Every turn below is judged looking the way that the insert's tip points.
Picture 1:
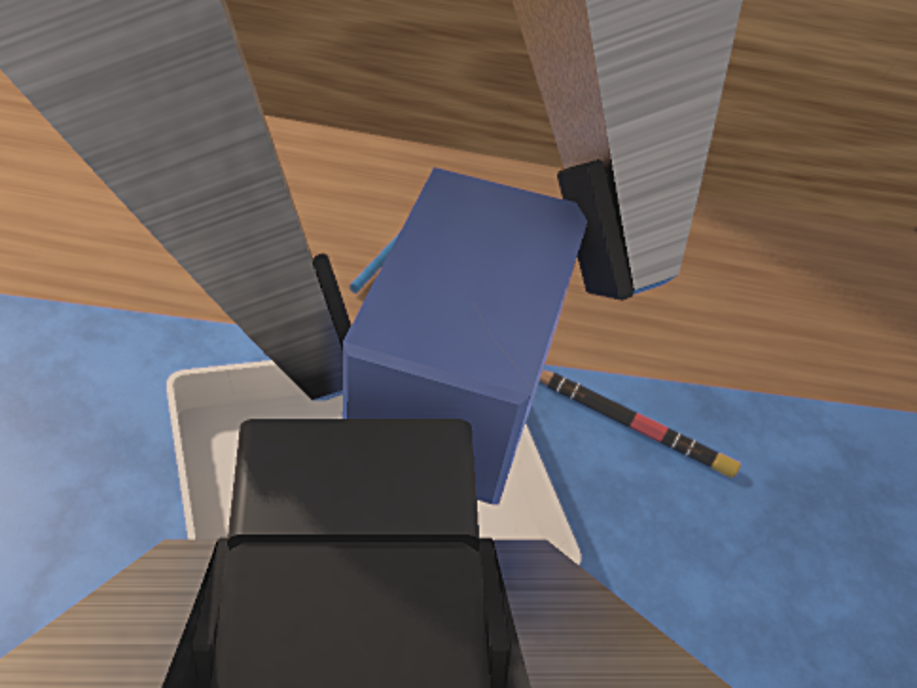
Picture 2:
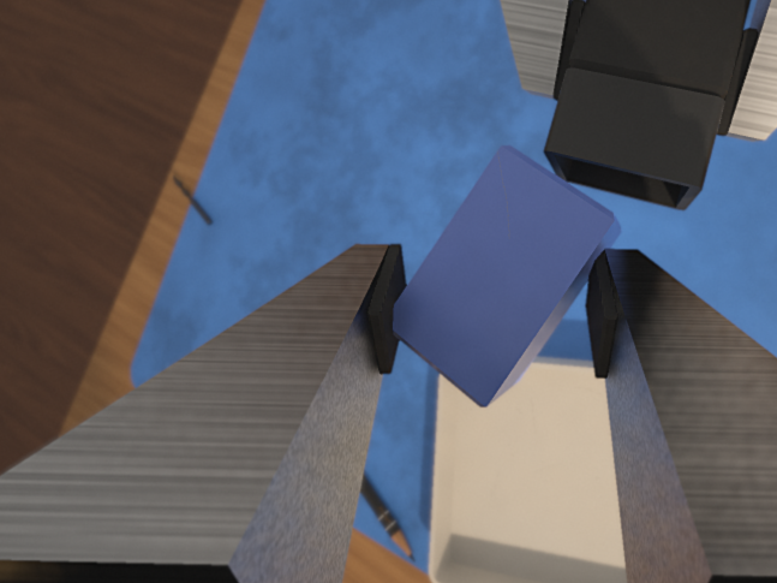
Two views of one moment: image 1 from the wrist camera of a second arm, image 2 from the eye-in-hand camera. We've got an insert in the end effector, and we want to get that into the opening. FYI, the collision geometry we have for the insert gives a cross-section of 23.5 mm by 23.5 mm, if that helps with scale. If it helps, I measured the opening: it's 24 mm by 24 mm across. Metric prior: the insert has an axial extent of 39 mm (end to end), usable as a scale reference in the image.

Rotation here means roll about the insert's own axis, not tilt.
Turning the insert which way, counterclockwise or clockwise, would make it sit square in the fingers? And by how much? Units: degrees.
17° clockwise

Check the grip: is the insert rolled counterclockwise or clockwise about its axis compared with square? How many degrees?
17° counterclockwise
